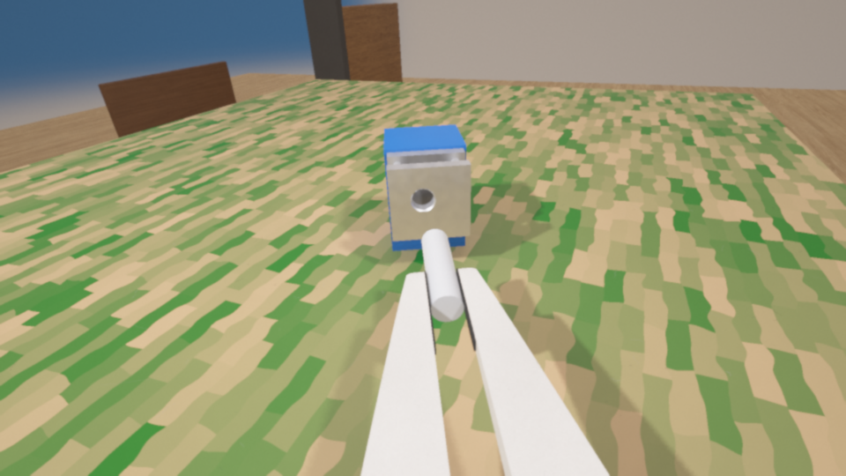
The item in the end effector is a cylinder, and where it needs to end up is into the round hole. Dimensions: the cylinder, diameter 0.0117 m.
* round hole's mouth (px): [423, 200]
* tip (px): [434, 240]
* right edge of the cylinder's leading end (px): [447, 238]
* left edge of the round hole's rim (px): [412, 202]
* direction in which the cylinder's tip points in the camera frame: [-0.07, -0.49, 0.87]
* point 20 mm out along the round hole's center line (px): [425, 216]
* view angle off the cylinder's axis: 30°
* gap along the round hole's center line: 43.5 mm
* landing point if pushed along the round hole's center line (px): [427, 200]

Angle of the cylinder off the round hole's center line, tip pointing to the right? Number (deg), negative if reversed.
0

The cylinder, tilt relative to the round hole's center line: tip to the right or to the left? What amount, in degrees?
0°
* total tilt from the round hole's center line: 0°
